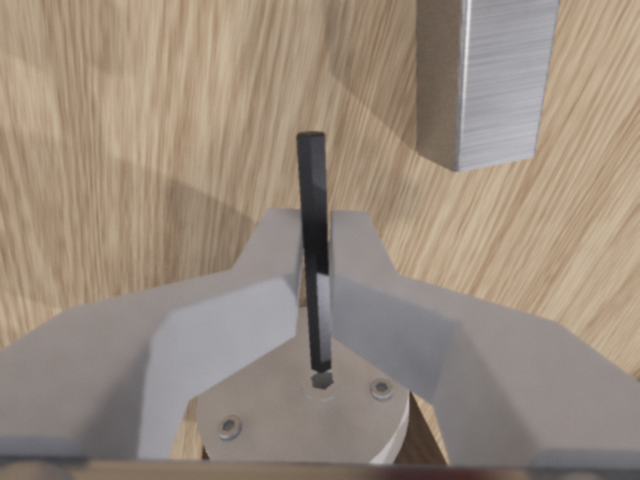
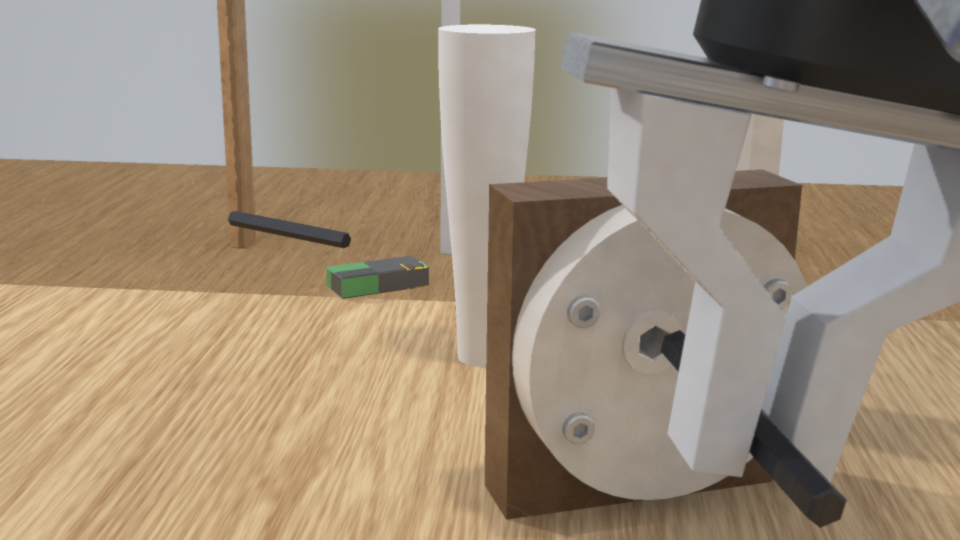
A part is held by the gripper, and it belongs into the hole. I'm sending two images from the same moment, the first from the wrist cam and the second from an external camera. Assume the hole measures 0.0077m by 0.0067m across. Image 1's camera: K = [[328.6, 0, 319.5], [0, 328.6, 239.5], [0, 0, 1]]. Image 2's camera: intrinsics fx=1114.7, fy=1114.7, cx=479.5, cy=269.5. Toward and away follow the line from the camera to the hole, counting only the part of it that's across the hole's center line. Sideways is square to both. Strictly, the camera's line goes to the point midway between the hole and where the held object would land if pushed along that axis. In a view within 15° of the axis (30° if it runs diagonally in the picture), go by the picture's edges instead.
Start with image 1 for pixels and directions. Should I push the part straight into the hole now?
No. Swing the part's back end 6° left, pivoting on its leading end. Twist it 10° counterclockwise, as seen from its back end. Move the part 3.5 mm away from the camera. Then slide it straight in.
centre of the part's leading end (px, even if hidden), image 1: (321, 365)
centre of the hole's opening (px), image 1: (322, 379)
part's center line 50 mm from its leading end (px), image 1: (313, 201)
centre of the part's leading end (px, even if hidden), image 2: (675, 344)
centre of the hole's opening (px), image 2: (654, 343)
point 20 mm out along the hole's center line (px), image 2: (698, 378)
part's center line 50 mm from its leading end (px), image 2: (784, 462)
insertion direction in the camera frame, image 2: [-0.29, -0.29, 0.91]
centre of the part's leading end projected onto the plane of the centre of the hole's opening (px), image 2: (654, 328)
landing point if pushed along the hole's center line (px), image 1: (325, 388)
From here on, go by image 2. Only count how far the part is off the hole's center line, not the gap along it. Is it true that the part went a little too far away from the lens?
No
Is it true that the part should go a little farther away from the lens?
Yes
